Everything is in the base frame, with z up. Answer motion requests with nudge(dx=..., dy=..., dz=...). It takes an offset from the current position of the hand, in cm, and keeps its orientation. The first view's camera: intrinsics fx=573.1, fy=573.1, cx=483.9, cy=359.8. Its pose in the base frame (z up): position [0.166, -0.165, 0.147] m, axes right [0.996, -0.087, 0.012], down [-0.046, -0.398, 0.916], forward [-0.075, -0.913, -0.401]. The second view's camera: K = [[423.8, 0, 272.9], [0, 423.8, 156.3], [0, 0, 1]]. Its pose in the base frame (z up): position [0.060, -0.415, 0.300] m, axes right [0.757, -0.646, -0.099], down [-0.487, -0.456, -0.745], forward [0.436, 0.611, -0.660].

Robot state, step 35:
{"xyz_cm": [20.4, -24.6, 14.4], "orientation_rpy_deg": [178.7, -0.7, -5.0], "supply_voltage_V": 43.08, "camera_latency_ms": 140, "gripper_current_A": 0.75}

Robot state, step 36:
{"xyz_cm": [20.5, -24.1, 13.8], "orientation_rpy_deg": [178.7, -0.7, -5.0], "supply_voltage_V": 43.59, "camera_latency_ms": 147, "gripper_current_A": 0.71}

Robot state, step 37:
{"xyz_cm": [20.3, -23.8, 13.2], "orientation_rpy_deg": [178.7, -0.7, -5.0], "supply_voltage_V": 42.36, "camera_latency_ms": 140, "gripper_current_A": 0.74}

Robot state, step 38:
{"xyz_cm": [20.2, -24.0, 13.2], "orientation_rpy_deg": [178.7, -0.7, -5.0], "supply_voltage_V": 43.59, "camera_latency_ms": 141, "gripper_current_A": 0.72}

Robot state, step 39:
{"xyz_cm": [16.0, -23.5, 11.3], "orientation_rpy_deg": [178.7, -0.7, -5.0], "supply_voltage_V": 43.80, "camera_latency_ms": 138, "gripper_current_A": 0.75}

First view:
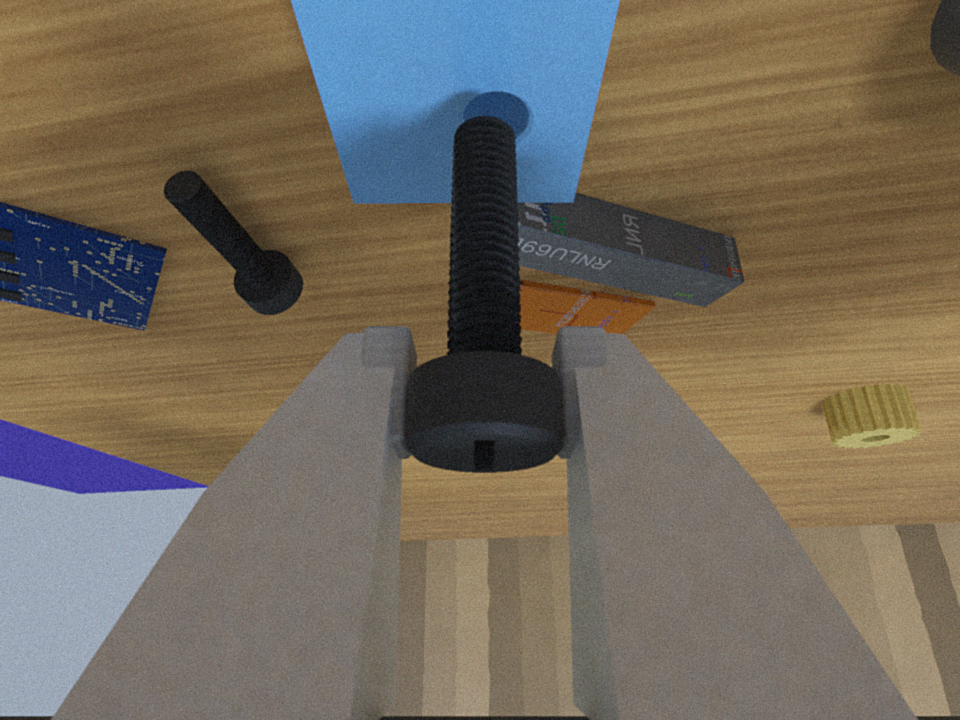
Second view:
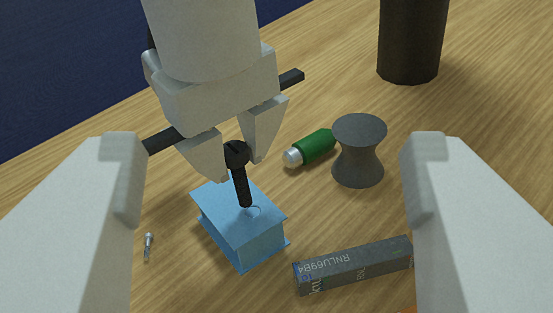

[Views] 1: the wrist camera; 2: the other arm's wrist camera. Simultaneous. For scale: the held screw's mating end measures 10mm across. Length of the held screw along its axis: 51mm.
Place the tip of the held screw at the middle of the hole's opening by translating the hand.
nudge(dx=0.2, dy=-0.4, dz=-0.7)
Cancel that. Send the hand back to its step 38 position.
nudge(dx=4.2, dy=-0.5, dz=1.9)
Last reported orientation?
[178.7, -0.7, -5.0]
